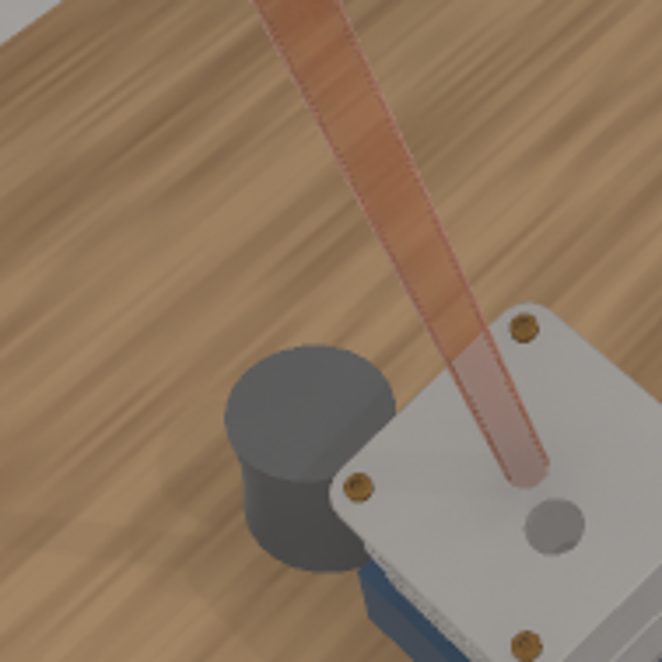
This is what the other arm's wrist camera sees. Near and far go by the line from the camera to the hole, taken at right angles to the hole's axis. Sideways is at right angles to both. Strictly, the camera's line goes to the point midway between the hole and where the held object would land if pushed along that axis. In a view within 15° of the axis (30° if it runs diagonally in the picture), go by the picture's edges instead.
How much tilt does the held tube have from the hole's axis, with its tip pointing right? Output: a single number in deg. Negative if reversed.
1
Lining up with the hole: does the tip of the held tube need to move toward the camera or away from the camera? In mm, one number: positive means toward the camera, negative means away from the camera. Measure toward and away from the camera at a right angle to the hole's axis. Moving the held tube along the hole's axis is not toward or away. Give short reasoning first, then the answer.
Tip at (526, 466), hole at (554, 526)
Gap along the axis ≈ 4.3 mm
Pushed straight in, it lands at (531, 479)
Its miss has a component of 53.0 px away from the camera
Scale that way ≈ 5.65 px/mm
Offset = 53.0 / 5.65 = 9.4 mm
Answer: 9.4
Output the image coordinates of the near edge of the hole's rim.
(566, 552)
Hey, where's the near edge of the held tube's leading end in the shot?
(535, 486)
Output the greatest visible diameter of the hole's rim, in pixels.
62 px
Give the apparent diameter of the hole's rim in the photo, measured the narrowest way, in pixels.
55 px
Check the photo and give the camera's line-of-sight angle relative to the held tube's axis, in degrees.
29 degrees
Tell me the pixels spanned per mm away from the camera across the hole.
5.7
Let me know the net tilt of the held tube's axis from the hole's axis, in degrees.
1 degree
